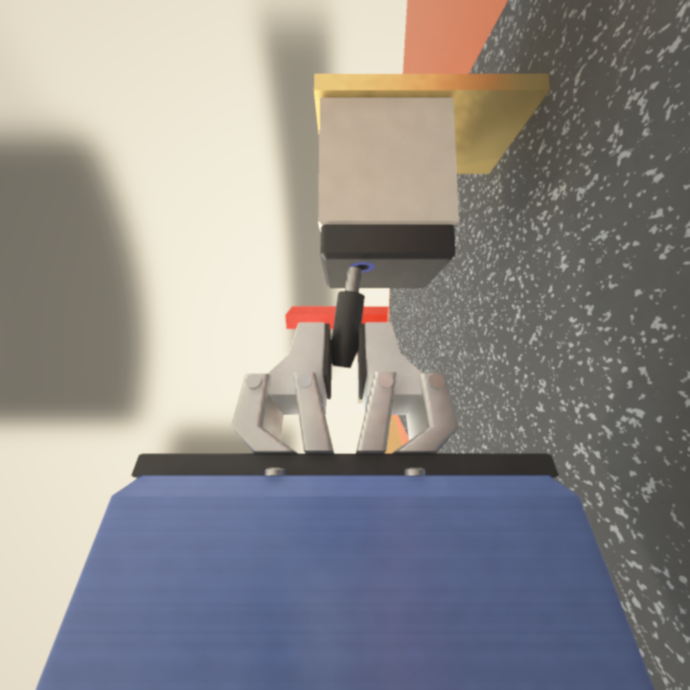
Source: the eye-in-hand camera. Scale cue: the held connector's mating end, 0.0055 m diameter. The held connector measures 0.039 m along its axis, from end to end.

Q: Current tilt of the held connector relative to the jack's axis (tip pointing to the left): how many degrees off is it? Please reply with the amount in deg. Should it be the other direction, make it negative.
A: -8
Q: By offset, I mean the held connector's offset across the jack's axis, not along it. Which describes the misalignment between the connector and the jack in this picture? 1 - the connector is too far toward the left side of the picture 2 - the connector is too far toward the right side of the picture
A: 1
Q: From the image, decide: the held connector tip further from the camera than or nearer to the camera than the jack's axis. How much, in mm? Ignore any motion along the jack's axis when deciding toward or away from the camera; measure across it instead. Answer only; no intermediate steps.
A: 7.1 mm nearer
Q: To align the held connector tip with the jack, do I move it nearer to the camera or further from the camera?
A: further
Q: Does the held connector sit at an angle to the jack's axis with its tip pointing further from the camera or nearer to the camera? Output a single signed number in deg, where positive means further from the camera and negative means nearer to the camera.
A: 0
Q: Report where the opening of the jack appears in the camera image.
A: (362, 267)
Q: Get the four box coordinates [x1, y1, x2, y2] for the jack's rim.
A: [354, 264, 369, 270]
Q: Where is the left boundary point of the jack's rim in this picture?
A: (354, 267)
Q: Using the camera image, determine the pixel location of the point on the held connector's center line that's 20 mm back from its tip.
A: (348, 317)
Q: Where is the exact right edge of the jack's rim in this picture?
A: (369, 267)
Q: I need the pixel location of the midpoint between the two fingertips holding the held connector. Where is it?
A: (344, 339)
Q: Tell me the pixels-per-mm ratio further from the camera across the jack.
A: 1.0
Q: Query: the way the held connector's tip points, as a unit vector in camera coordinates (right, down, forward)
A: [0.13, -0.99, 0.10]
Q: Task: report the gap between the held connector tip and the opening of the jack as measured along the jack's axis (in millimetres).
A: 3.1
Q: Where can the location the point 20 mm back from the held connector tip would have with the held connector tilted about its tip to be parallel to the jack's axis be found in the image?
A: (355, 318)
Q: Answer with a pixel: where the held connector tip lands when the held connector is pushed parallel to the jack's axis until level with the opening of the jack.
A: (355, 260)
